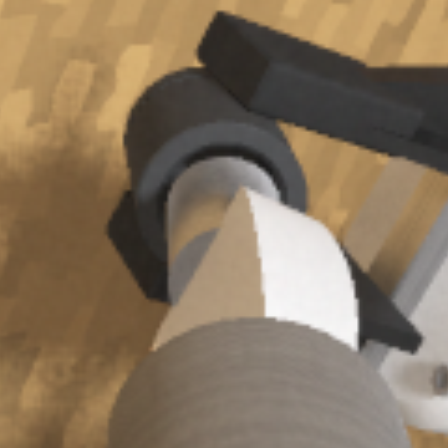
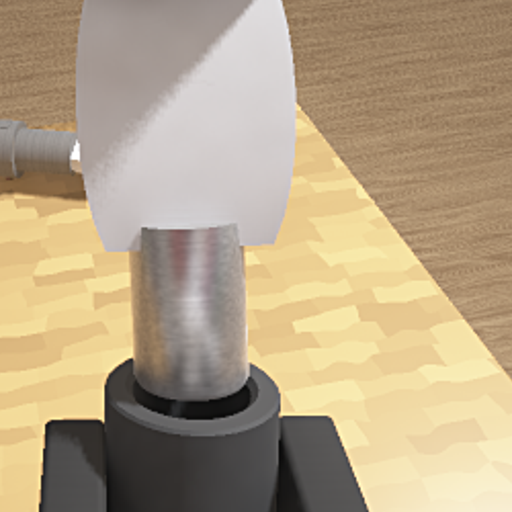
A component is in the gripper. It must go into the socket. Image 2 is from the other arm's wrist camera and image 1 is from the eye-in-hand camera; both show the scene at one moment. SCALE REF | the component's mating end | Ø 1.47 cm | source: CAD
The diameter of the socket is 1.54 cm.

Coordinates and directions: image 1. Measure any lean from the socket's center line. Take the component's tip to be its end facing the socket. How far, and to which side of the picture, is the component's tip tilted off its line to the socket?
5° to the right
